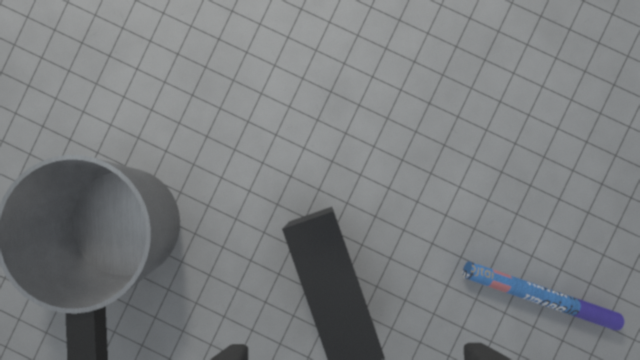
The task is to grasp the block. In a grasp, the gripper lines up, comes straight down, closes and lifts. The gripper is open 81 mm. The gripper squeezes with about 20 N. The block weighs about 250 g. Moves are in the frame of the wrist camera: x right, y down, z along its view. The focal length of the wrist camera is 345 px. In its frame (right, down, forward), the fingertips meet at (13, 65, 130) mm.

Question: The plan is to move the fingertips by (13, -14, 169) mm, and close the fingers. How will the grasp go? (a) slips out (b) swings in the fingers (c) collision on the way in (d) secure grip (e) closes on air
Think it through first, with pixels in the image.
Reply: Open fingertips: (303, 239) and (397, 238)
Their height above the table: 23 mm
Way in: a finger hits the block at (300, 242).
Answer: c
